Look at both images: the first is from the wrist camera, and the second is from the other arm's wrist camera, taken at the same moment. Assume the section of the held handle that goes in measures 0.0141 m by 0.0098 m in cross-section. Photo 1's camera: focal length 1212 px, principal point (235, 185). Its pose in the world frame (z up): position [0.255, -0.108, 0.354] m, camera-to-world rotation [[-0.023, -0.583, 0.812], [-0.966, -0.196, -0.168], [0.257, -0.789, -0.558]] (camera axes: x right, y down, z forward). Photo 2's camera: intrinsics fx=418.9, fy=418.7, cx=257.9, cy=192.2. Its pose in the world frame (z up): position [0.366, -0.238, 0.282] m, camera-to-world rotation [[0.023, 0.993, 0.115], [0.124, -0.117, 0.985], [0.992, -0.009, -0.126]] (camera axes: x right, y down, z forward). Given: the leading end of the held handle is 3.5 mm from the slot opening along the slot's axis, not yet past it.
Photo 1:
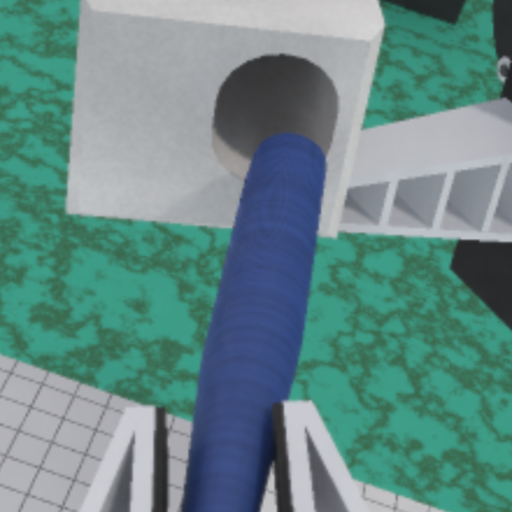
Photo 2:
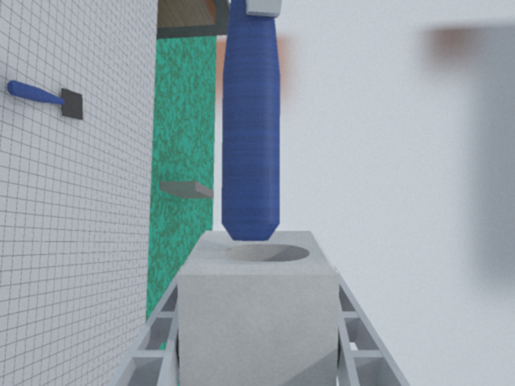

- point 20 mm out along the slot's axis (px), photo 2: (267, 170)
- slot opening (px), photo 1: (274, 122)
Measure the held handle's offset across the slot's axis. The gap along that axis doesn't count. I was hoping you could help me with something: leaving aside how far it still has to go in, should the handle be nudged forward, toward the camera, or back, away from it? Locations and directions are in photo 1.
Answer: forward
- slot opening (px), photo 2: (266, 252)
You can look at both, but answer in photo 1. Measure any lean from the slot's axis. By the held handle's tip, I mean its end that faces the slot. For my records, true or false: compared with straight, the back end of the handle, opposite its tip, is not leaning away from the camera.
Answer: True
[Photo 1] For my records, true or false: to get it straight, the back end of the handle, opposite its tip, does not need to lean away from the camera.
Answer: False
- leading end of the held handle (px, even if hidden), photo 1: (287, 162)
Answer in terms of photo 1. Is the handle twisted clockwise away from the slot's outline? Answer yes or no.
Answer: Yes
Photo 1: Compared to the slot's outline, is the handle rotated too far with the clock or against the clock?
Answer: with
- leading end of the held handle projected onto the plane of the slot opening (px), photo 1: (286, 148)
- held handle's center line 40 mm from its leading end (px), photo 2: (251, 74)
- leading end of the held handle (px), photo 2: (250, 240)
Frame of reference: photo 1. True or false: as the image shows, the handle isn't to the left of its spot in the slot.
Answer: True
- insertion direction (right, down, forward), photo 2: [0.00, 0.99, 0.12]
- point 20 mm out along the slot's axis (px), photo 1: (283, 208)
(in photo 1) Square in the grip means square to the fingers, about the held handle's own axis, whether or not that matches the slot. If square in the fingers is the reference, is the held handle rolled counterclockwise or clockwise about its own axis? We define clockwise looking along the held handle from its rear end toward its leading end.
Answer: clockwise
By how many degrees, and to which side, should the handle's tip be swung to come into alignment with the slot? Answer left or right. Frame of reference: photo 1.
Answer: 9.3 degrees, left
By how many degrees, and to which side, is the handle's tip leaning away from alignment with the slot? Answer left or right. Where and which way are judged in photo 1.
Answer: 9.3 degrees, right
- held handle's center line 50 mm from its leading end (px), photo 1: (237, 422)
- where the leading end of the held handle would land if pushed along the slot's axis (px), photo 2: (250, 254)
